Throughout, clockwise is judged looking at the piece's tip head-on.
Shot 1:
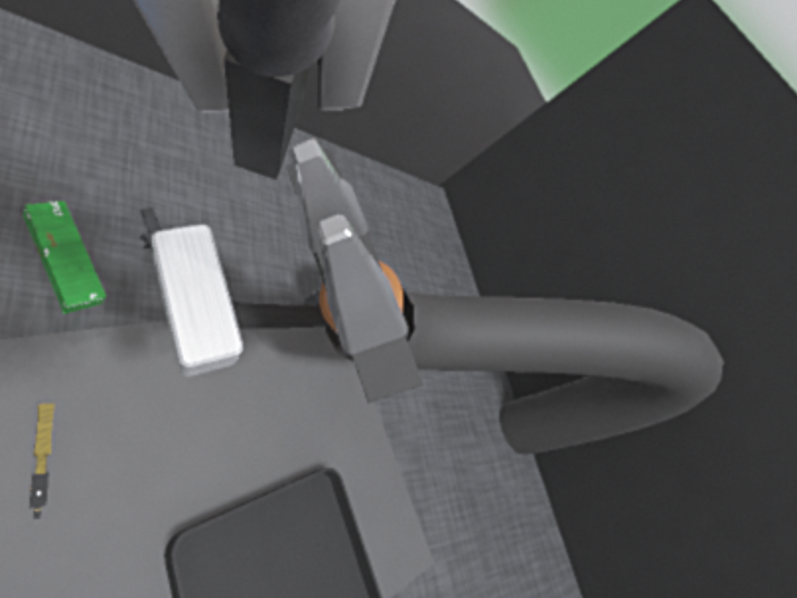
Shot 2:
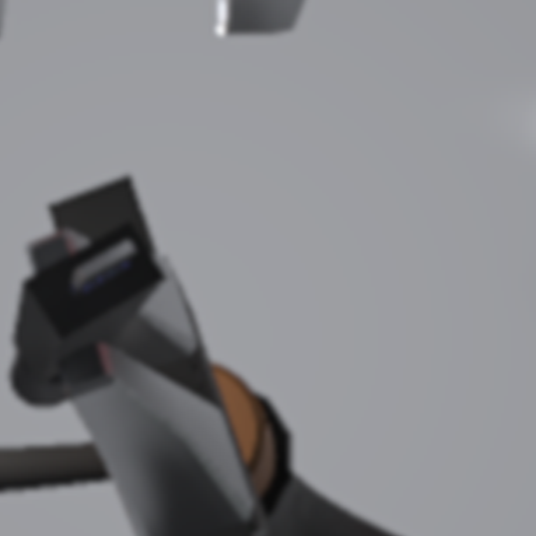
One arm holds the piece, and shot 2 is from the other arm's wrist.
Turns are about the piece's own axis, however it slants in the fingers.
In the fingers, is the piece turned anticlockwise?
Yes
